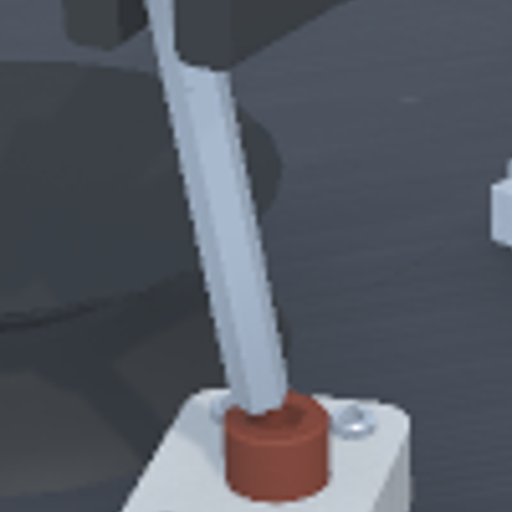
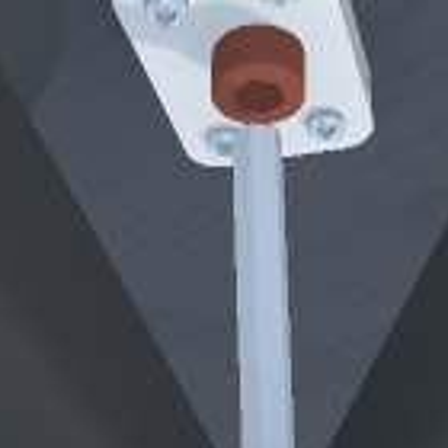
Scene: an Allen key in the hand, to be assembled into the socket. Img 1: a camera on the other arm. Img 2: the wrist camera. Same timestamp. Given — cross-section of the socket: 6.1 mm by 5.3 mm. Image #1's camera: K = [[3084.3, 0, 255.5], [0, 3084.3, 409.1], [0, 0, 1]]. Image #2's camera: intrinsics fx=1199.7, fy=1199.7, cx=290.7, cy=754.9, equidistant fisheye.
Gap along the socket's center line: 3.2 mm
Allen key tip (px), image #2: (256, 131)
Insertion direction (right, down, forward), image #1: [0.03, 0.87, 0.49]
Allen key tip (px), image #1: (260, 396)
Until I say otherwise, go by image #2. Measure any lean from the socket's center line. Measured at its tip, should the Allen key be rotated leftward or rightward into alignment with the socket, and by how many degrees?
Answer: Rightward, 2°
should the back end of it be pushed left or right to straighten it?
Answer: left
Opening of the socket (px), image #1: (275, 415)
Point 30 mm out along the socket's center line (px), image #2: (259, 317)
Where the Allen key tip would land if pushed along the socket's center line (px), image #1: (261, 425)
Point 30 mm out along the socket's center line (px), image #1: (265, 133)
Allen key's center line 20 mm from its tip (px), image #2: (262, 298)
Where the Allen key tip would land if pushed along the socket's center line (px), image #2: (256, 111)
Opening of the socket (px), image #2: (258, 97)
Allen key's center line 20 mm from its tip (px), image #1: (229, 242)
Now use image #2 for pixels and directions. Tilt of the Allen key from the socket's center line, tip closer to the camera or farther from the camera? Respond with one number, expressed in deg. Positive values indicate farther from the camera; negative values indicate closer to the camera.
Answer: -16
